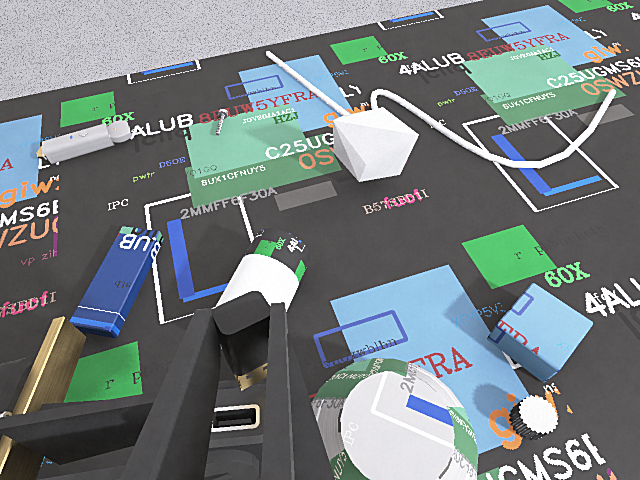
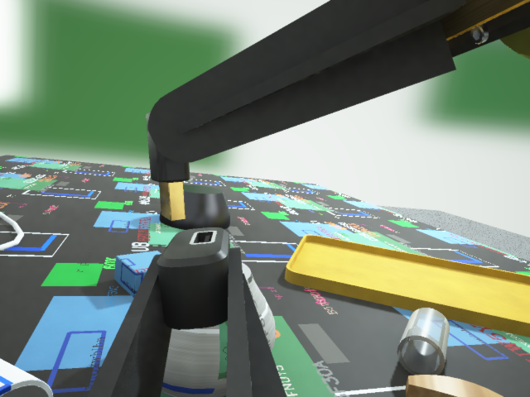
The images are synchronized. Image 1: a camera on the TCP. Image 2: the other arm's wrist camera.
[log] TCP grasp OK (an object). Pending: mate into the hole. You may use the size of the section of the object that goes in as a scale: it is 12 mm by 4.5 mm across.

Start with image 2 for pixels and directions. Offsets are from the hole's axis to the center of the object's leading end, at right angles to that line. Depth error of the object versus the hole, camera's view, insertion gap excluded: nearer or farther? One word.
farther
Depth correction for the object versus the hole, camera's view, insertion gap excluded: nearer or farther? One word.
nearer
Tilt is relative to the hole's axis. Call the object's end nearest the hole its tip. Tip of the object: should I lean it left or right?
Right.
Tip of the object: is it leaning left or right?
Left.
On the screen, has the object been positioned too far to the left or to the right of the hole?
It has been positioned too far to the left.
